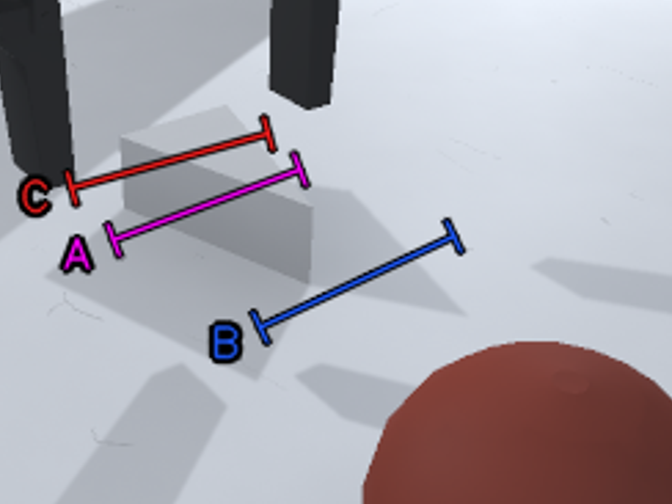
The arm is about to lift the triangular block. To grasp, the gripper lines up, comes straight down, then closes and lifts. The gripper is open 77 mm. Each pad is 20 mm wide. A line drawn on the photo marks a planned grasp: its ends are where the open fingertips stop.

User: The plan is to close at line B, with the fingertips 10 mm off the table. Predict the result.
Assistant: The fingers miss it, and close on air.
